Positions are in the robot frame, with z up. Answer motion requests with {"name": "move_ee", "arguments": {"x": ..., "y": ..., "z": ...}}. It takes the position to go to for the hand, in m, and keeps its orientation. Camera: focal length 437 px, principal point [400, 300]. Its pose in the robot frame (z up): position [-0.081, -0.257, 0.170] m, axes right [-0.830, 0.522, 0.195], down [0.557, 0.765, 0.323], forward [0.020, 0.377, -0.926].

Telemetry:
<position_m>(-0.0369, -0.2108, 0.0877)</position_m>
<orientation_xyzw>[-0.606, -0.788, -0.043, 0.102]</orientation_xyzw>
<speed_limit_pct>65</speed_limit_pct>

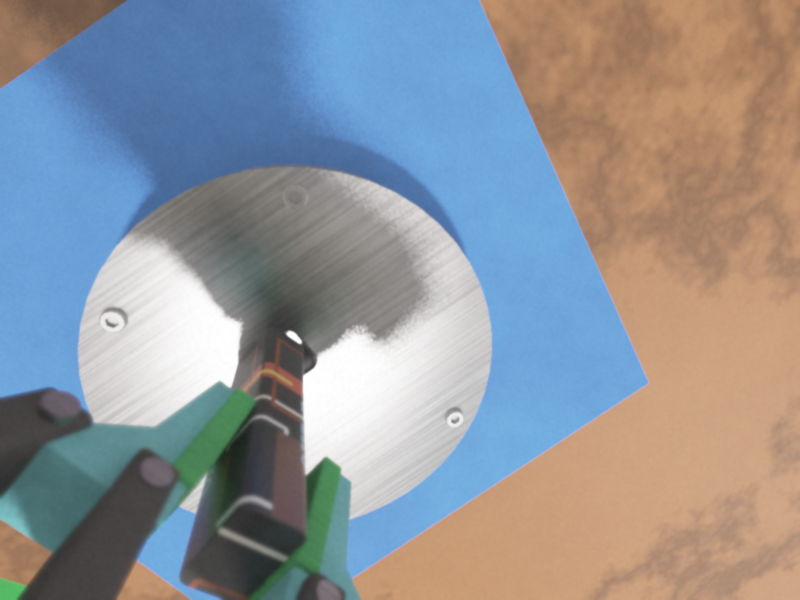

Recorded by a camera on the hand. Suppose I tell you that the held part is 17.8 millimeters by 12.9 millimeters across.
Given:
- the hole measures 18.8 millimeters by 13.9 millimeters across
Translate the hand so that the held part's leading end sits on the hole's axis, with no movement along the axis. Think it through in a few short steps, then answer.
Now at (-0.0369, -0.2108, 0.0877)
Move by (-0.0003, 0.0032, 0.0000)
x: -0.0369 - 0.0003 = -0.0372
y: -0.2108 + 0.0032 = -0.2076
z: 0.0877 + 0.0000 = 0.0877
Answer: {"name": "move_ee", "arguments": {"x": -0.0372, "y": -0.2076, "z": 0.0877}}
